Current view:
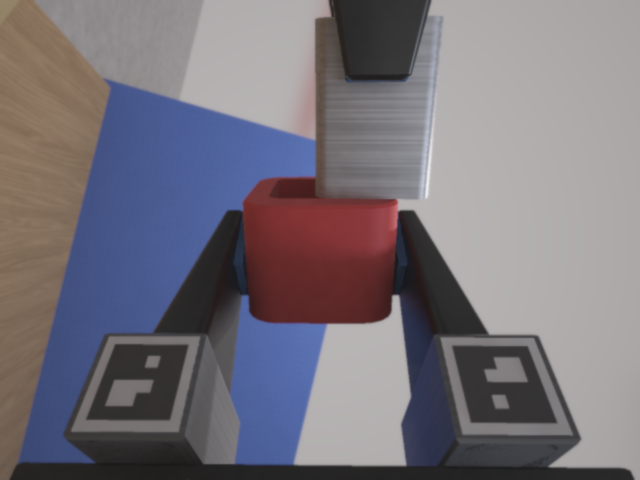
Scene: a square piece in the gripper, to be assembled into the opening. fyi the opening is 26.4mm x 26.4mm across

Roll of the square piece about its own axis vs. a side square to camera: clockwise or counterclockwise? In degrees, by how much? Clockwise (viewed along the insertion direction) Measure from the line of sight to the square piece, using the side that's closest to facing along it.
4 degrees counterclockwise

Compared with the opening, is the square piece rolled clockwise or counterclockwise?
Clockwise

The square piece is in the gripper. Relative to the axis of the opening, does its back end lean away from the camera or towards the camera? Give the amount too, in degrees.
2 degrees towards

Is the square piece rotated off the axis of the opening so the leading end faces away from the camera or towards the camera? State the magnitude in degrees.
2 degrees away
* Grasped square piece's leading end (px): (368,185)
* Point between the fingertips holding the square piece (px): (371,85)
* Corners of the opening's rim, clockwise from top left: (278,178), (368,178), (381,198), (267,198)
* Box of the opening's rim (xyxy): [267, 178, 381, 198]
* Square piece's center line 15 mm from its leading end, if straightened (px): (370,125)
